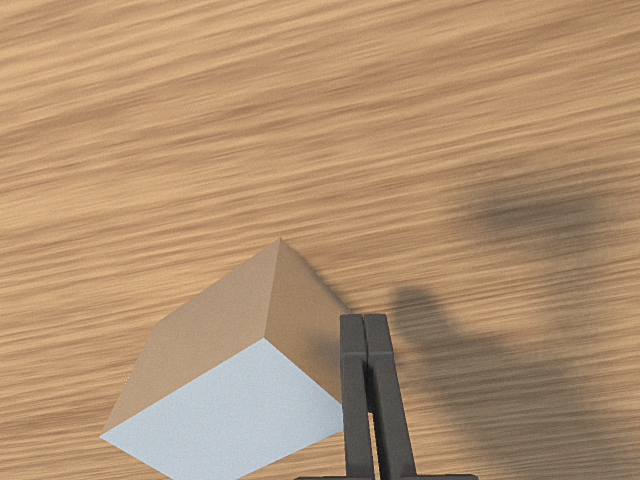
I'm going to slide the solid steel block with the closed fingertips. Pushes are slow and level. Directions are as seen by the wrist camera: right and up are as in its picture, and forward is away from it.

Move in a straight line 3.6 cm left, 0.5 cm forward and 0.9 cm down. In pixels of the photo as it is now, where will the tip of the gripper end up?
(250, 365)

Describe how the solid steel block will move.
It slides, and turns counterclockwise by about 10° (seen from above).
